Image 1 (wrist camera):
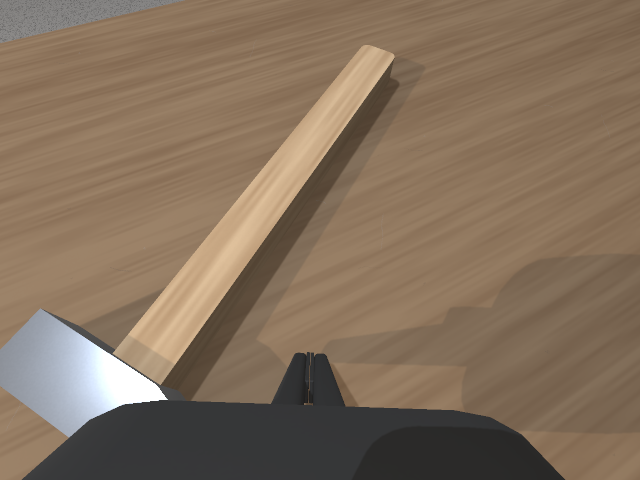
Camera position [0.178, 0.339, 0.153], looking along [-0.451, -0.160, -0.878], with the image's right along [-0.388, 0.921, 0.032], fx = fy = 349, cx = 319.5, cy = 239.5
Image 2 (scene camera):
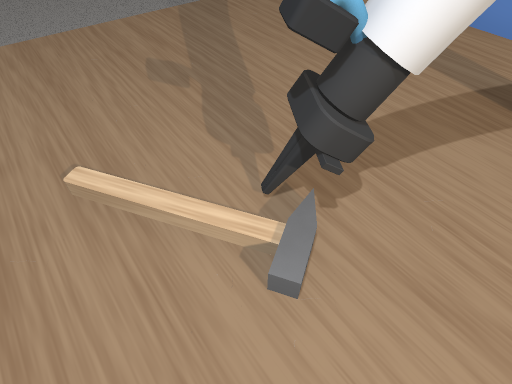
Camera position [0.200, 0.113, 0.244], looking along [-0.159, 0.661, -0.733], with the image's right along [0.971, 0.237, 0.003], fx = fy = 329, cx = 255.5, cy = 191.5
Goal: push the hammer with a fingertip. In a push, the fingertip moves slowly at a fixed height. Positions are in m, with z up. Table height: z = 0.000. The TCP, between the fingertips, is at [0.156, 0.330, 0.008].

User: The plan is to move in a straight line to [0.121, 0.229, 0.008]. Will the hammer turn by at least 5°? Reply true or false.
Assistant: true

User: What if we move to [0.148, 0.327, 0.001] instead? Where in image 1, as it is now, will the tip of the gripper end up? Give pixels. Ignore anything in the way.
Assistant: [310, 344]
